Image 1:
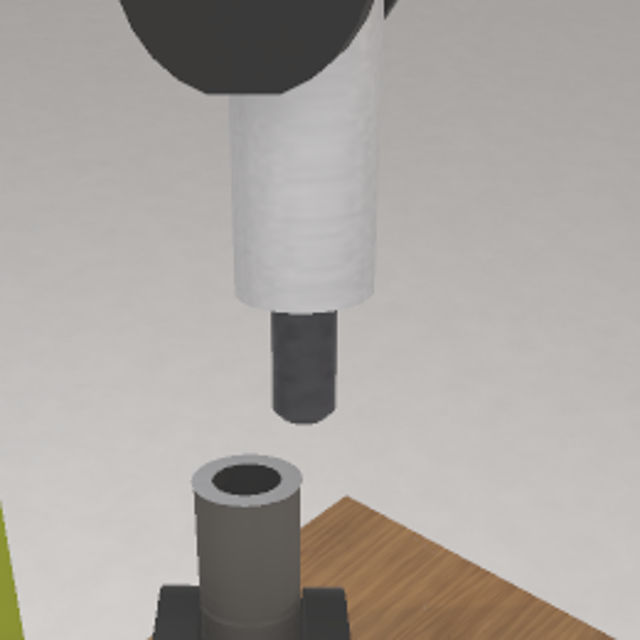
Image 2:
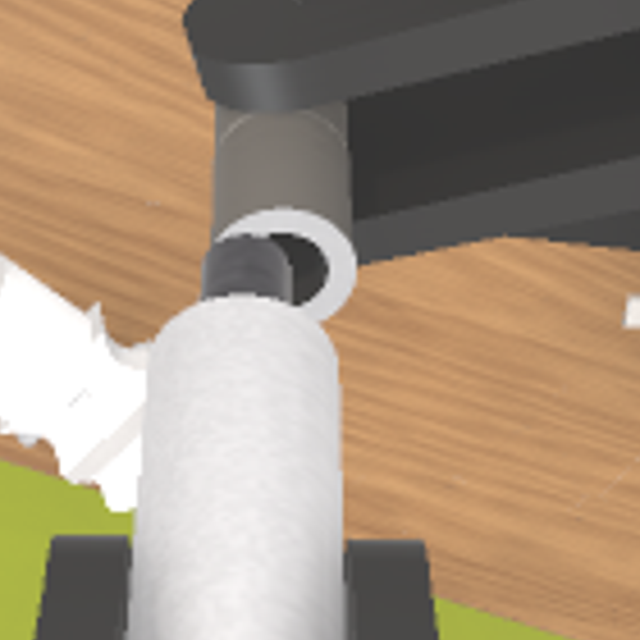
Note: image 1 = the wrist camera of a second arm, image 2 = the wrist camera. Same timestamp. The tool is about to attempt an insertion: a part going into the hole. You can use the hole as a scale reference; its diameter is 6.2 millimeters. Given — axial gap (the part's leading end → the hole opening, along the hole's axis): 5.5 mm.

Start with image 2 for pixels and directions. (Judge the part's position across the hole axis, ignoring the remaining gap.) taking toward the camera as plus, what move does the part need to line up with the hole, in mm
-5 mm
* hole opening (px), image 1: [246, 479]
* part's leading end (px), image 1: [304, 415]
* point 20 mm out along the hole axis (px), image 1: [239, 254]
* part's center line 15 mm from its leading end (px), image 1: [304, 240]
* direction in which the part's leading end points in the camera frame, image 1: [0.04, 0.84, 0.54]
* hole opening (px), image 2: [281, 271]
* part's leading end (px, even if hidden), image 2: [245, 262]
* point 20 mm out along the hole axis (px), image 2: [283, 471]
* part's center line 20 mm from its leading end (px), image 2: [240, 473]
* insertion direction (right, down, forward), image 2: [0.04, -0.69, 0.72]
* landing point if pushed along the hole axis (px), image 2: [246, 212]
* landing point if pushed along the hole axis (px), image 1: [304, 472]
